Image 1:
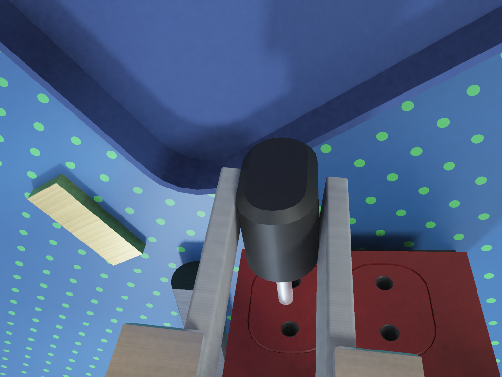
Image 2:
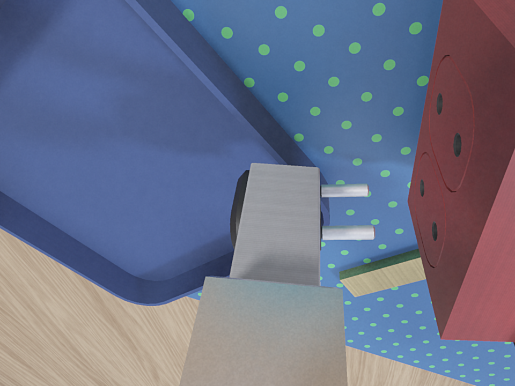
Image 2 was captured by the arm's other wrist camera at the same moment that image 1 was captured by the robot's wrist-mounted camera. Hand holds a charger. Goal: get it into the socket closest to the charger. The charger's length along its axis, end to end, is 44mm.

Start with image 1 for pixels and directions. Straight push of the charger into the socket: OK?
Yes. It's lined up and straight, so guide it straight in.
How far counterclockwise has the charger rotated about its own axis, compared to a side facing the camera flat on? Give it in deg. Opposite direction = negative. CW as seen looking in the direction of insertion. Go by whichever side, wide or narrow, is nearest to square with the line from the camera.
-8
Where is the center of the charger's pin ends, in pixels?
(287, 274)
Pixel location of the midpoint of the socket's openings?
(291, 303)
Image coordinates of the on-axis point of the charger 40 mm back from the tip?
(278, 182)
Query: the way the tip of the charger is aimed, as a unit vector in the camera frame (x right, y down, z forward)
[0.12, 0.72, 0.68]
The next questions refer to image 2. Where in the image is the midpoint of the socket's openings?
(428, 208)
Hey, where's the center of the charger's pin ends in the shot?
(371, 209)
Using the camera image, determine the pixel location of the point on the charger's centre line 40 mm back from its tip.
(249, 212)
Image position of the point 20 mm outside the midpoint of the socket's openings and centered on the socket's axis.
(362, 209)
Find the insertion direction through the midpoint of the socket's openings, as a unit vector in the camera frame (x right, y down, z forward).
[0.99, -0.02, -0.17]
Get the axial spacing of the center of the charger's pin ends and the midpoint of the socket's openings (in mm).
17.3 mm
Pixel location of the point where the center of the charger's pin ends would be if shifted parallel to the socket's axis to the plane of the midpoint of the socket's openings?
(428, 209)
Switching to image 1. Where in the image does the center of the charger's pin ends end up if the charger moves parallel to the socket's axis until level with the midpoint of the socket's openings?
(290, 304)
